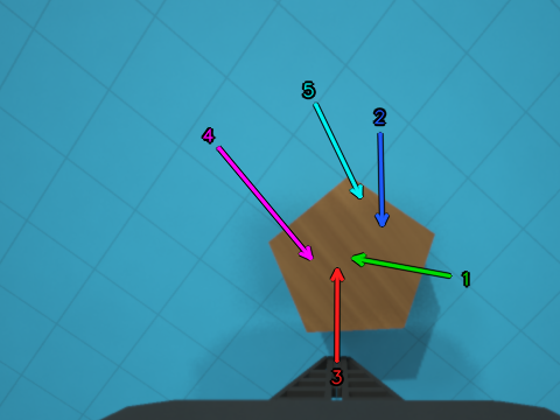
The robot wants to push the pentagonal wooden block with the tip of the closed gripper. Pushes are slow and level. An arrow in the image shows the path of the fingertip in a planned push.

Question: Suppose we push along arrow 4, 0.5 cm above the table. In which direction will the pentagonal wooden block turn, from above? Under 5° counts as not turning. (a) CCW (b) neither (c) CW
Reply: a
